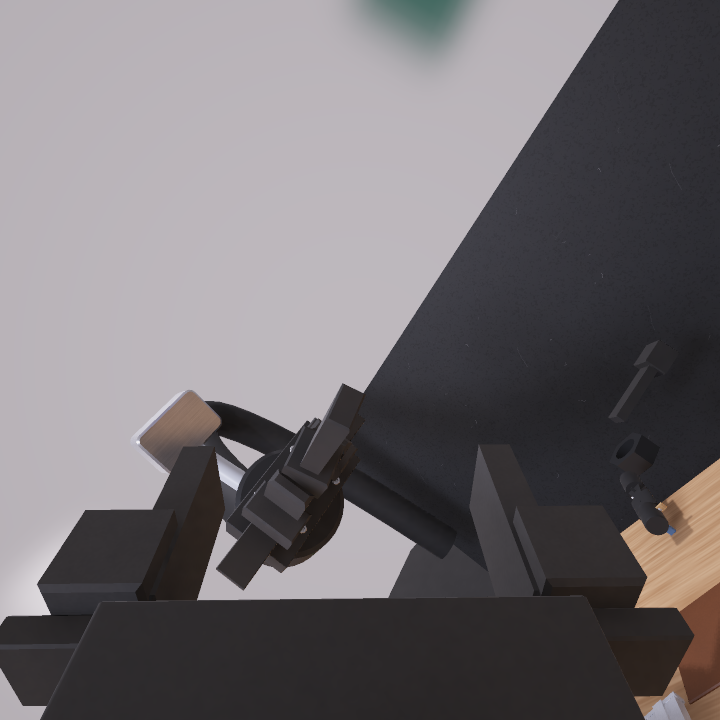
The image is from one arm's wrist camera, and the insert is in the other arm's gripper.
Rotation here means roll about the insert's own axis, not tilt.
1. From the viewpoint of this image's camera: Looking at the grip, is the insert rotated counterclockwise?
Yes
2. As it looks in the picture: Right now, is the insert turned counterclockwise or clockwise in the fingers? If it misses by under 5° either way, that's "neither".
Counterclockwise
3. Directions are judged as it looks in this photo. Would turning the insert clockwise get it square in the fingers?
Yes
